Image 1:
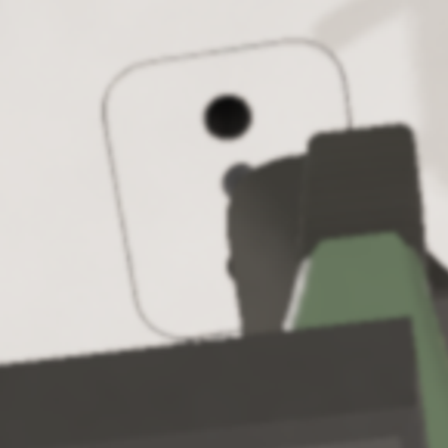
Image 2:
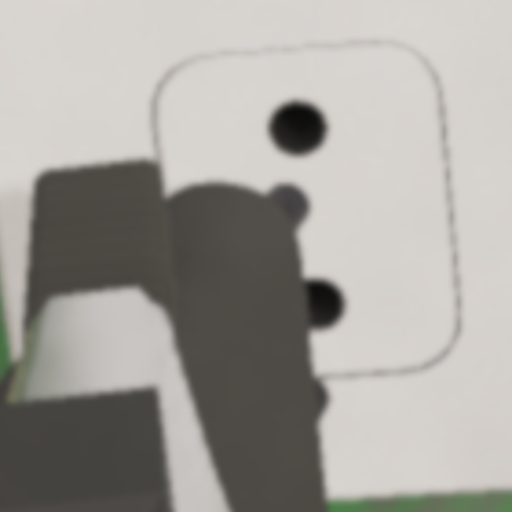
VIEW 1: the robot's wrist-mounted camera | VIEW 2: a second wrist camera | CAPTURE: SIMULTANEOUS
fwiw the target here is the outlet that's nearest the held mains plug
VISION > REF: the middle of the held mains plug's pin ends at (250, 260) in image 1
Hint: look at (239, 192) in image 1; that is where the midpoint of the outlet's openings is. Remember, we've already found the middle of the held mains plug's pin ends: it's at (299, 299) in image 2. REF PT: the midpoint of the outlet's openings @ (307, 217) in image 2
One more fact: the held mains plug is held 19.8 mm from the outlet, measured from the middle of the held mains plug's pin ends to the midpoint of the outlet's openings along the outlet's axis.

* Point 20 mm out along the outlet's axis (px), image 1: (248, 261)
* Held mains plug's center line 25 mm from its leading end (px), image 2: (212, 422)
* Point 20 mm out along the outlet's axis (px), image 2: (302, 300)
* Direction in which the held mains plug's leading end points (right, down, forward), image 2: [0.36, -0.30, 0.88]
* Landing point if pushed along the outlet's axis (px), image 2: (304, 217)
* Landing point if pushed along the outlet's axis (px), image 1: (241, 192)
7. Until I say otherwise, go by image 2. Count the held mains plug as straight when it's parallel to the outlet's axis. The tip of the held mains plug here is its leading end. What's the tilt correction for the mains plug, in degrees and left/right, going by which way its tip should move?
15° left
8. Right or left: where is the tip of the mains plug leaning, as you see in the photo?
right
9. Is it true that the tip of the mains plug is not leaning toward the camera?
No
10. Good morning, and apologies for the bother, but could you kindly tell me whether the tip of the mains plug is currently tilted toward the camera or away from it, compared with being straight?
Toward
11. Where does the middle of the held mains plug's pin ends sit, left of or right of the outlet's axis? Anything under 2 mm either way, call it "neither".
neither
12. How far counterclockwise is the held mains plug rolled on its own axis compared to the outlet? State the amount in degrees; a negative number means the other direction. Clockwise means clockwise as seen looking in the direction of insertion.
0
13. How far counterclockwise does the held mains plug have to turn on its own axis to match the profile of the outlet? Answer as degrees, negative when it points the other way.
0
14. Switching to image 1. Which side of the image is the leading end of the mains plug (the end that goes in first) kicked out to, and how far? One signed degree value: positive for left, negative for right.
15°
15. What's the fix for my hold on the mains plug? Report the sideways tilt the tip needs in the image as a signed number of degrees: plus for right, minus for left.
15°
